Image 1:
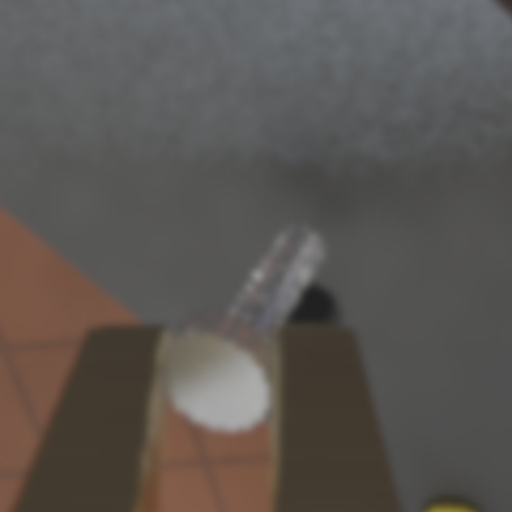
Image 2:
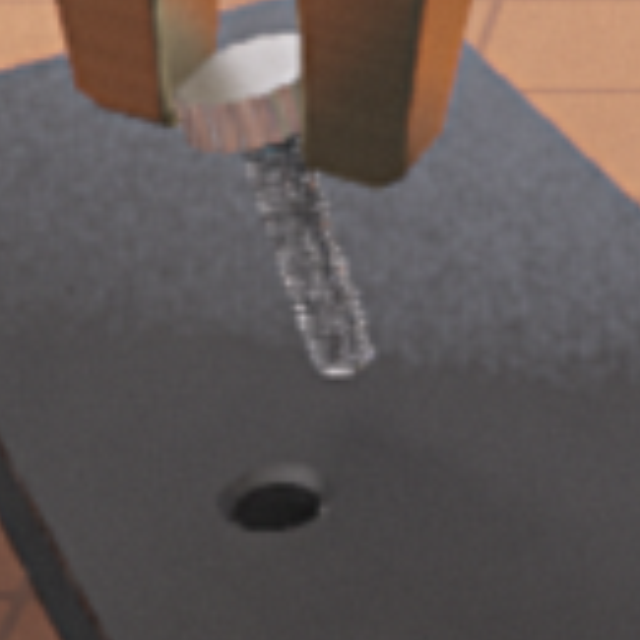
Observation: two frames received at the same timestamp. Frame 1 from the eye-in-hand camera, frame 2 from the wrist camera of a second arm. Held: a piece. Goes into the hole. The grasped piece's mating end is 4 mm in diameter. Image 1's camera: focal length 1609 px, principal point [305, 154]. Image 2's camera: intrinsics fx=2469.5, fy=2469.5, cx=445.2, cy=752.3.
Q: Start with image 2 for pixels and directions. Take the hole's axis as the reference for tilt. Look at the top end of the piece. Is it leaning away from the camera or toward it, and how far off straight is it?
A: Away from the camera, 7 degrees

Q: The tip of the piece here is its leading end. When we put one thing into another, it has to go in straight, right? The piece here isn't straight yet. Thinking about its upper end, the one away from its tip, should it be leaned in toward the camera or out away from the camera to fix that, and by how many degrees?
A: In toward the camera, 7 degrees.

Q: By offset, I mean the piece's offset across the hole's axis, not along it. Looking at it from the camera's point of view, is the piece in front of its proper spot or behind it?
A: behind

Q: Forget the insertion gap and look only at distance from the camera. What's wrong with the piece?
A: Too far from the camera.

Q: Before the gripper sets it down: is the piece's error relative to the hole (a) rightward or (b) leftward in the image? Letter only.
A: a

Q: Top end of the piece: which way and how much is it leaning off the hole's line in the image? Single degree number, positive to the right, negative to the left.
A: -10°

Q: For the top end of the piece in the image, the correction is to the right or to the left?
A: right

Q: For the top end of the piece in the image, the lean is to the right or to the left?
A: left
